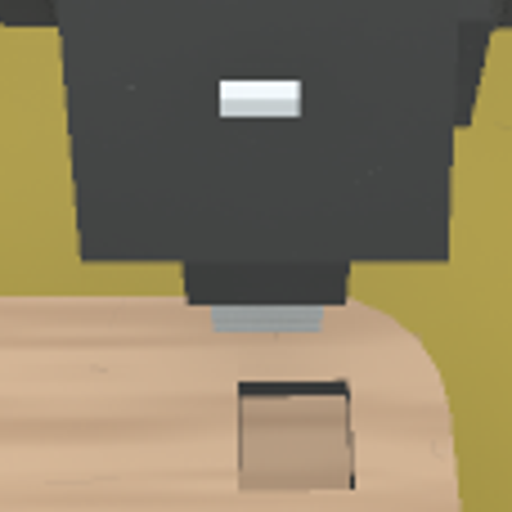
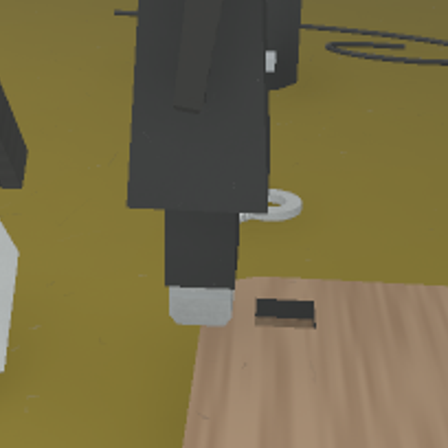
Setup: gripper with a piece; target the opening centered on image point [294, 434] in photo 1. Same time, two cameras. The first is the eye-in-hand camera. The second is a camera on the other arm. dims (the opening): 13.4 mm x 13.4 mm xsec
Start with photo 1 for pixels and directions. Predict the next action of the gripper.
Move the piece 4 mm right and 18 mm toward the camera. Then guide it straight in.
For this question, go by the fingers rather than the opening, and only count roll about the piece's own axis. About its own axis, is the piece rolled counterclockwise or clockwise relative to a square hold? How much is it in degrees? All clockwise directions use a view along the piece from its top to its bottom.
counterclockwise, 0.7°
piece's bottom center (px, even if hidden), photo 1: (267,295)
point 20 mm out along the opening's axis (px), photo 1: (298,364)
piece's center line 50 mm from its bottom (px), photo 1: (261,34)
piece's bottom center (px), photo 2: (202,314)
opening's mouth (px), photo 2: (285,313)
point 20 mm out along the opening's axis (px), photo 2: (291,230)
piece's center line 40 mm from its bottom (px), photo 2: (204,139)
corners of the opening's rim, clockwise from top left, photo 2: (255,298), (314,301), (316,328), (254,325)
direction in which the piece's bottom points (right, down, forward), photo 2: [-0.04, 0.89, 0.45]
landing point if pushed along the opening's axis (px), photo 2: (202,315)
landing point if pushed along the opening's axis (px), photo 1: (267,295)
